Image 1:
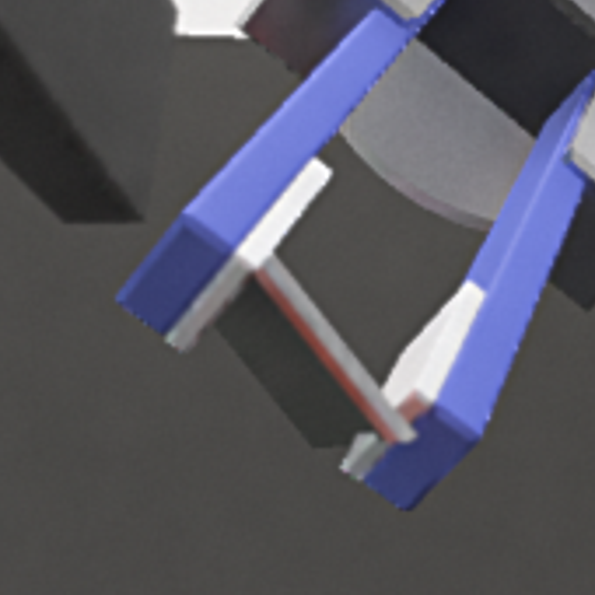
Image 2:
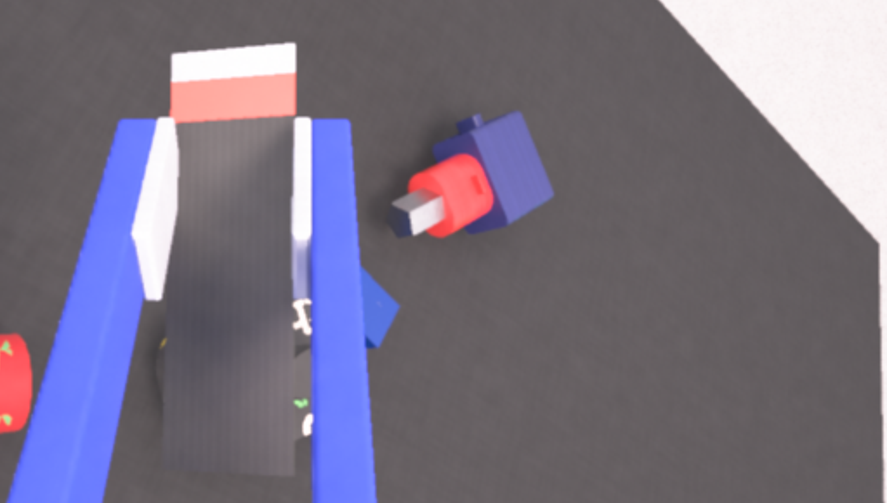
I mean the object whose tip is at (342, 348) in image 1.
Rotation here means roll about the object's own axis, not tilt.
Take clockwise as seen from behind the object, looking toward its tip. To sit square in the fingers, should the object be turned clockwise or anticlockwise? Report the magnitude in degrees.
Clockwise, 15.1°
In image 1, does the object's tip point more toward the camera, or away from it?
Toward
